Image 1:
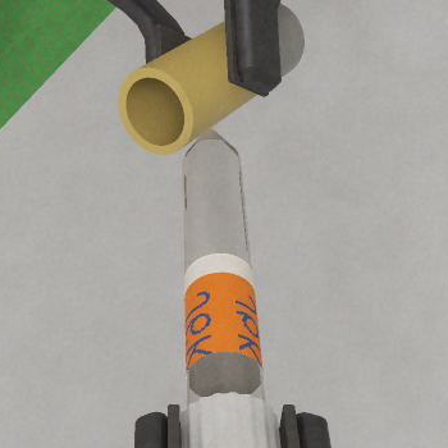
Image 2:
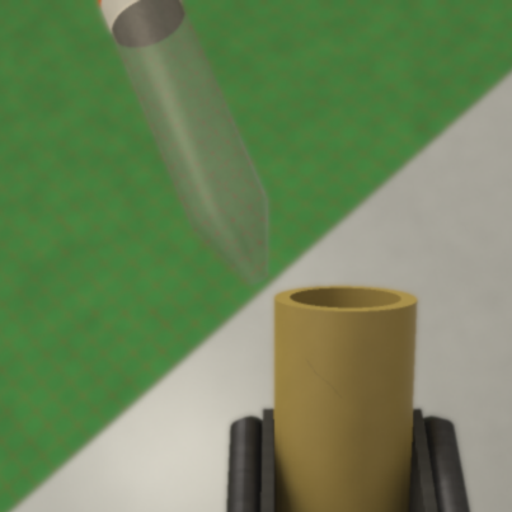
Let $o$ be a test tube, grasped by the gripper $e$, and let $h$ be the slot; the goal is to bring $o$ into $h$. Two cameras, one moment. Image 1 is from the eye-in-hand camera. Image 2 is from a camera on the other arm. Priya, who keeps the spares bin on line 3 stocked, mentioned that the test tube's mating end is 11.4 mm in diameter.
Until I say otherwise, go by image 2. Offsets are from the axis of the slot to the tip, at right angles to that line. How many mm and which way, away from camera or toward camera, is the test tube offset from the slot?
7.4 mm away from the camera.
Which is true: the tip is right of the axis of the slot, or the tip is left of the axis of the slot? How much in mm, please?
Left, 11.7 mm
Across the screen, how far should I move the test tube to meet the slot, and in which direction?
11.7 mm to the right
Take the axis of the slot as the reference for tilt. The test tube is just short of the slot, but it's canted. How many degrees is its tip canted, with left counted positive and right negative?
-23°
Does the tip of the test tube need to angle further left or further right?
Further left
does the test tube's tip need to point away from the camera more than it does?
yes
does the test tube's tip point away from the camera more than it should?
no
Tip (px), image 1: (209, 134)
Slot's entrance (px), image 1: (154, 112)
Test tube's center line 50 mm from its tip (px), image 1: (220, 309)
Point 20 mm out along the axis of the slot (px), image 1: (98, 147)
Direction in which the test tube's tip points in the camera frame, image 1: [0.00, -0.74, 0.68]
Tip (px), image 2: (258, 280)
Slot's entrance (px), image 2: (345, 297)
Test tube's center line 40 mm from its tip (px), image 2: (155, 38)
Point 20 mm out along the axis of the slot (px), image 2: (348, 138)
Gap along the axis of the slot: 0.9 mm
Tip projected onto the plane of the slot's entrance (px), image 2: (258, 287)
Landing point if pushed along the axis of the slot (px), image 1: (211, 133)
